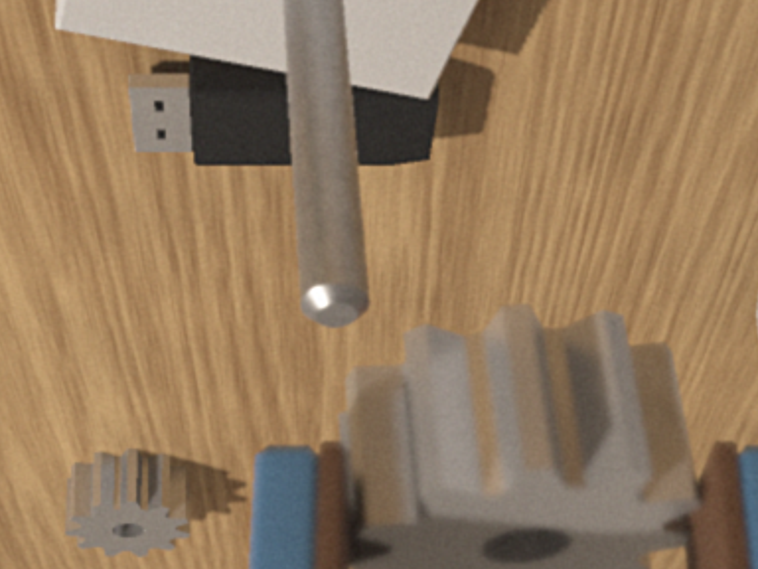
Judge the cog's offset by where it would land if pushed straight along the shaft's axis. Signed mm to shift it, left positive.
14.3 mm
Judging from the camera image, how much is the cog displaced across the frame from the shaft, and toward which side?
14.3 mm toward the right
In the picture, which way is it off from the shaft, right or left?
right
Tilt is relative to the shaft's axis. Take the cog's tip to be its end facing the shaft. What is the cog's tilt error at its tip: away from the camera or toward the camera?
The tip is off by 3° toward the camera.
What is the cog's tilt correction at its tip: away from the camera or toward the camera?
The tip needs 3° away from the camera.
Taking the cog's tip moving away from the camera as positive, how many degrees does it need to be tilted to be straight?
3°
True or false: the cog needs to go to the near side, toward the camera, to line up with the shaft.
False
